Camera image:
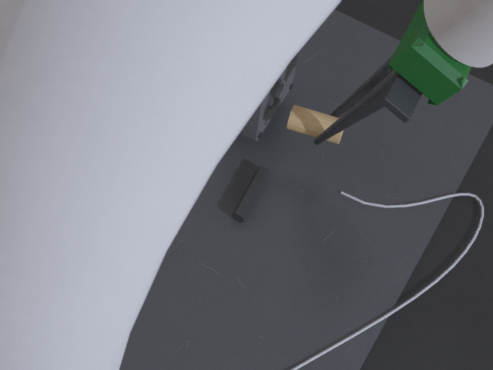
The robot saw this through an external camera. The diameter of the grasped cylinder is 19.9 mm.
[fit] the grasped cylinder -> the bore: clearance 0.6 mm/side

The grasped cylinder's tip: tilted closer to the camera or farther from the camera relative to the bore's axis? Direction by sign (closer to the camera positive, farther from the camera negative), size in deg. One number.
3

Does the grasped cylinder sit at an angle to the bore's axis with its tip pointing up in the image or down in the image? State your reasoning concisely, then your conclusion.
Tip at [290, 116]
30 mm back along its center line: [326, 127]
If it were straight, that would be at [325, 131]
The difference has a component of 4.7 px up in the image
At about 1.28 px/mm, that's 4.7 / 1.28 = 3.7 mm
Its back end leans asin(3.7 / 30) = 7° that way, so its tip points down in the image
So: down
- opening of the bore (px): [278, 95]
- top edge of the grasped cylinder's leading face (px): [294, 104]
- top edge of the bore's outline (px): [283, 83]
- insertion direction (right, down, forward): [-0.89, -0.42, 0.19]
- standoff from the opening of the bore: 18.4 mm
